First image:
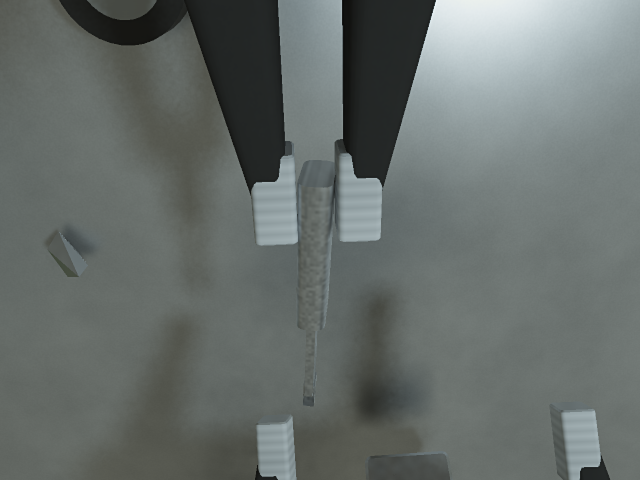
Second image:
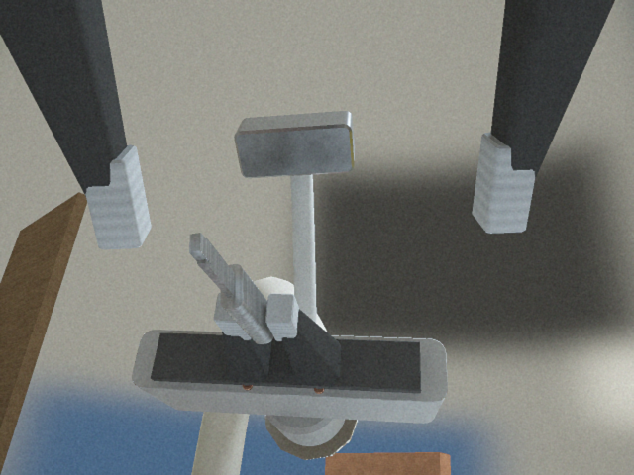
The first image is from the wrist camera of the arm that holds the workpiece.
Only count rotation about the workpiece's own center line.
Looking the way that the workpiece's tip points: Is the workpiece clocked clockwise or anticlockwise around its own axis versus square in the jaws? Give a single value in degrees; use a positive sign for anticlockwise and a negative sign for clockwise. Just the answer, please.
-8
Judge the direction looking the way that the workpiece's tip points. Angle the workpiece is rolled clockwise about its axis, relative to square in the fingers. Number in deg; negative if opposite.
8
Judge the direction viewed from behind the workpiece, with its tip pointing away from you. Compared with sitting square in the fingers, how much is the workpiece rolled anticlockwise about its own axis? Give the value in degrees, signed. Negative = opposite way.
-8
